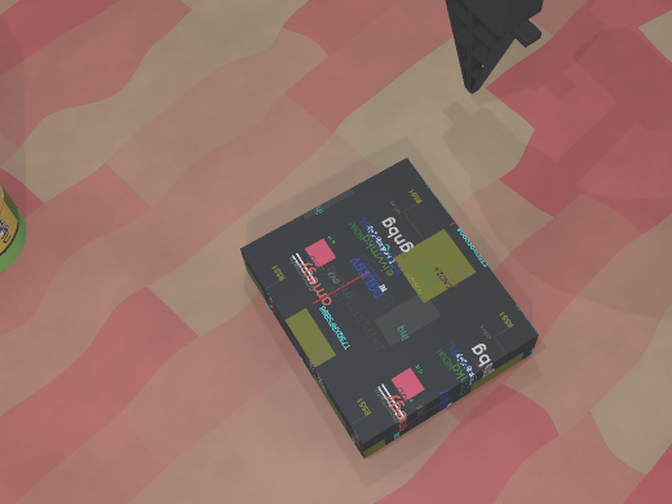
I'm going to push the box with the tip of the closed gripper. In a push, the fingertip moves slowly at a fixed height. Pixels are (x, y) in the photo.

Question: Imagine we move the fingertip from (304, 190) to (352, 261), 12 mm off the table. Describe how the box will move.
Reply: It slides along with almost no turn.
